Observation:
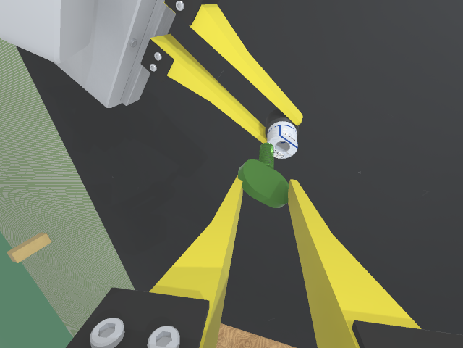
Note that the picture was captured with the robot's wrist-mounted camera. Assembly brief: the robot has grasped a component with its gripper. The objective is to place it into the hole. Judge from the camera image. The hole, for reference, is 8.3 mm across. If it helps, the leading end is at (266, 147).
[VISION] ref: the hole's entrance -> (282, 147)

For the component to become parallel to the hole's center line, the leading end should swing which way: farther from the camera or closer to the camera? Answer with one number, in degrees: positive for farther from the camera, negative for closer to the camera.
0
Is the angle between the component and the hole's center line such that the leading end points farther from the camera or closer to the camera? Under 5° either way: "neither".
neither
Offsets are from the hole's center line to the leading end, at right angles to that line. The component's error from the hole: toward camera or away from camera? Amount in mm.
Toward camera, 1.9 mm.
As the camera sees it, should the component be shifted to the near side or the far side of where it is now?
the far side
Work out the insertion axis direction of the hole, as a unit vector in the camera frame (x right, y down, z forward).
[0.13, -0.72, 0.69]
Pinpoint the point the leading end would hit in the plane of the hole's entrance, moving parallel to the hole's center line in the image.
(266, 144)
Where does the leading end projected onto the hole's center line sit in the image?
(282, 150)
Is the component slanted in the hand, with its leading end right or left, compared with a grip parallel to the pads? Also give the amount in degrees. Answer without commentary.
0°
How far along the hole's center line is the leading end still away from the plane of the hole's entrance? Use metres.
0.0027 m
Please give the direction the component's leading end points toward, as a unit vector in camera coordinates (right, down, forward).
[0.13, -0.72, 0.69]
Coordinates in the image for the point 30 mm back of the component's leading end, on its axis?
(264, 188)
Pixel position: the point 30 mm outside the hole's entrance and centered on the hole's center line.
(283, 187)
